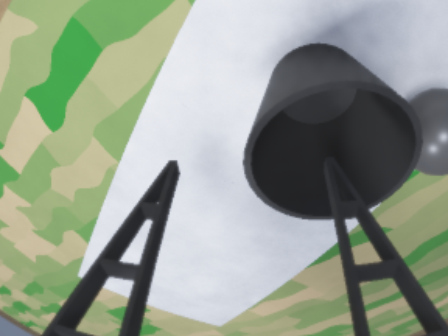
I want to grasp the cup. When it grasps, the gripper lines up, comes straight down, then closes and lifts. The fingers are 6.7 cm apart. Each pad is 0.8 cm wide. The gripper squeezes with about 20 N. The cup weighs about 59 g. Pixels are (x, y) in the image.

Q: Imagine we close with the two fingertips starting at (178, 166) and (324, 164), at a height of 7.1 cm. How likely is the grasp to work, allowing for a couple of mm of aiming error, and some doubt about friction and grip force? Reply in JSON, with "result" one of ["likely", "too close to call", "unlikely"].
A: {"result": "too close to call"}
